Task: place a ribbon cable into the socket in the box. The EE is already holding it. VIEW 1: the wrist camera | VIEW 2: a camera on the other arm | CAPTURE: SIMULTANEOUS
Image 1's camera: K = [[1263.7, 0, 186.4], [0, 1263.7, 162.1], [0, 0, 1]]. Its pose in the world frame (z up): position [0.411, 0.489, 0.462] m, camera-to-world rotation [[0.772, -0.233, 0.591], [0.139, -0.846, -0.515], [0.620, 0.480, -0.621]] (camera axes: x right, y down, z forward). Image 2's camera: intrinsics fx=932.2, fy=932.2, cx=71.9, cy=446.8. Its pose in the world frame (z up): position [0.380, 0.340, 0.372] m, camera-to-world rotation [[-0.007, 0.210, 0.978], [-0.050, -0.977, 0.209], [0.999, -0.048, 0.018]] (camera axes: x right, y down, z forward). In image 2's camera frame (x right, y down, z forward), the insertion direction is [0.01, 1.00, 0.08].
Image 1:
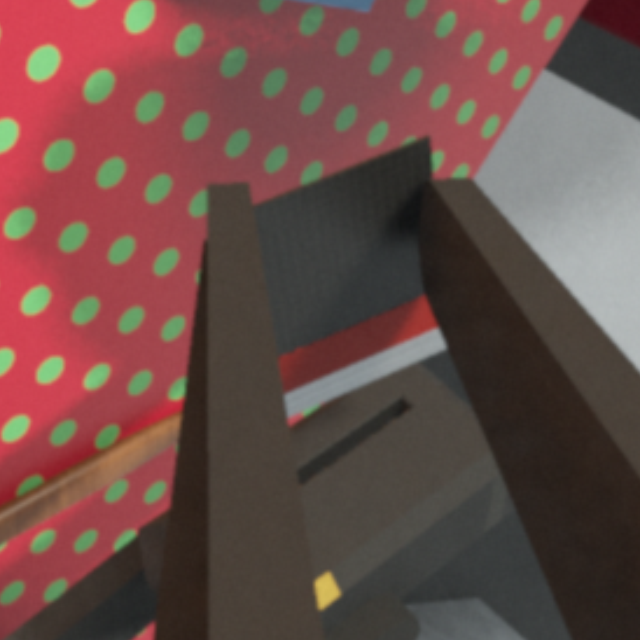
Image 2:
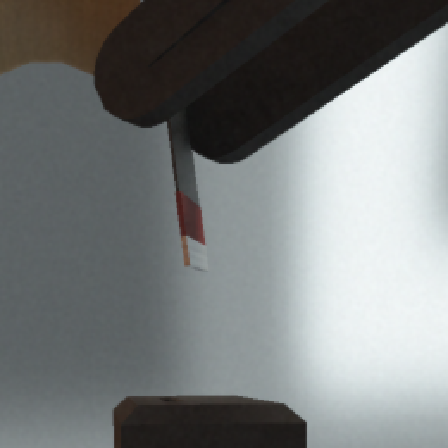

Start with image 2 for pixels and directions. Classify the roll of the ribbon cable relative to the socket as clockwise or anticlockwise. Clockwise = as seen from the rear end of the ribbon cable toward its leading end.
clockwise
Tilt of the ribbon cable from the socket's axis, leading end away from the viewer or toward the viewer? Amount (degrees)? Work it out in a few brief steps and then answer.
If it were straight, the ribbon cable would be seen about 96° from end-on
It's seen about 93° from end-on
Its rear end leans 96 - 93 = 3° toward the viewer, so its leading end points away from the viewer
Final answer: away, 3 degrees
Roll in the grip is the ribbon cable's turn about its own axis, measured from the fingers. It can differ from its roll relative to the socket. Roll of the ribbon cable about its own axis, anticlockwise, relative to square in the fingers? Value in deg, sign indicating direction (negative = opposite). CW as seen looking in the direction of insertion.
21
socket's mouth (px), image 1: (339, 448)
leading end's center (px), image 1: (361, 383)
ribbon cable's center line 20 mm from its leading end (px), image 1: (344, 259)
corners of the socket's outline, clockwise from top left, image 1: (262, 492), (401, 395), (412, 406), (272, 504)
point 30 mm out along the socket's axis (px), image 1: (342, 298)
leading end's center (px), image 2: (197, 268)
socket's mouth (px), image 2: (168, 398)
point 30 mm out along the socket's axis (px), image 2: (167, 195)
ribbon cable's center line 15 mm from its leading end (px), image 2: (184, 165)
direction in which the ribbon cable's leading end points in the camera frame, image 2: [0.15, 0.98, 0.11]
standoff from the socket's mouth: 19.1 mm
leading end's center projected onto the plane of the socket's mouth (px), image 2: (197, 398)
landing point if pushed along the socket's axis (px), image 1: (357, 473)
